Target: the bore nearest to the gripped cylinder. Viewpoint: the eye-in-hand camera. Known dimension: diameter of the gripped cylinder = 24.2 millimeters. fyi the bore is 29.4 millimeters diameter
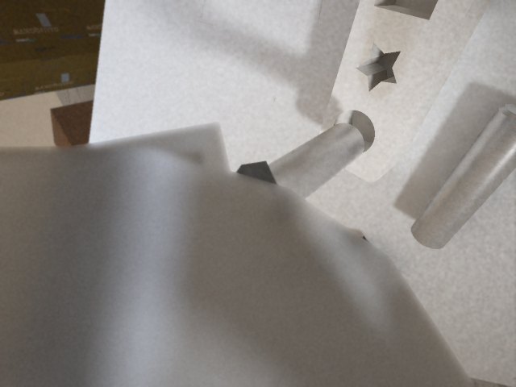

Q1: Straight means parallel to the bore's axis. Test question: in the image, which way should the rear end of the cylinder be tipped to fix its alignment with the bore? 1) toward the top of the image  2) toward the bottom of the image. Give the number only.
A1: 1
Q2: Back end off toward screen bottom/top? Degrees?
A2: Toward screen bottom, 2°
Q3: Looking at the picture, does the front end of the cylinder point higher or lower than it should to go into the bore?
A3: higher
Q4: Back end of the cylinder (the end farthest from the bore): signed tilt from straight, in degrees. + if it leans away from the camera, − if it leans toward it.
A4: 2°
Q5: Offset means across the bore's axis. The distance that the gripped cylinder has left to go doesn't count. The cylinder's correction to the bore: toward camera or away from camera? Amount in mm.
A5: Away from camera, 5 mm.
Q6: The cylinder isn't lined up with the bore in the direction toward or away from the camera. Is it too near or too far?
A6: Too near
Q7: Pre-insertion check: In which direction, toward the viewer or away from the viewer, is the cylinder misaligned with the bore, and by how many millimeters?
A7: Toward the viewer, 5 mm
